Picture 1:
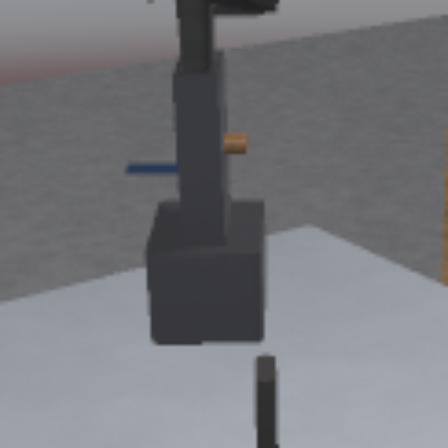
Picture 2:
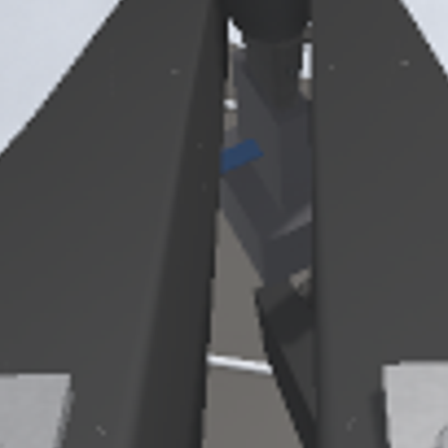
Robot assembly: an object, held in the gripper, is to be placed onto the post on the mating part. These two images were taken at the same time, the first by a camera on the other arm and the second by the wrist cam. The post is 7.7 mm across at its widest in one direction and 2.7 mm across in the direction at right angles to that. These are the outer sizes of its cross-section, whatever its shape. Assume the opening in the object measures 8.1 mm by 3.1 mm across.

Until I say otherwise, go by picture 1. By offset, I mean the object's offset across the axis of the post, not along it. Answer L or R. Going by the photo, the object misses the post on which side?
L
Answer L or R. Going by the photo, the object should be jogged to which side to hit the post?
R
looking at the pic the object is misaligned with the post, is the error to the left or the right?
to the left
